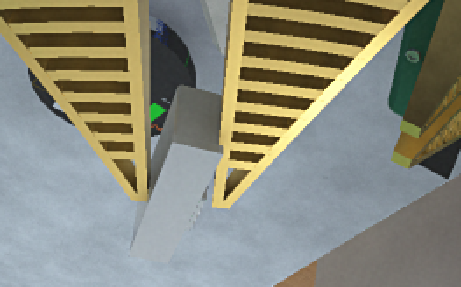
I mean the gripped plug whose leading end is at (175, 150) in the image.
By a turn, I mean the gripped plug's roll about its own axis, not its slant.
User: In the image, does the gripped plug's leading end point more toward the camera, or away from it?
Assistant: Away

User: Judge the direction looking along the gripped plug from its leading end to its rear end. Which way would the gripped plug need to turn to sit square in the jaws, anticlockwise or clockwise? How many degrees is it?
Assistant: 13° clockwise
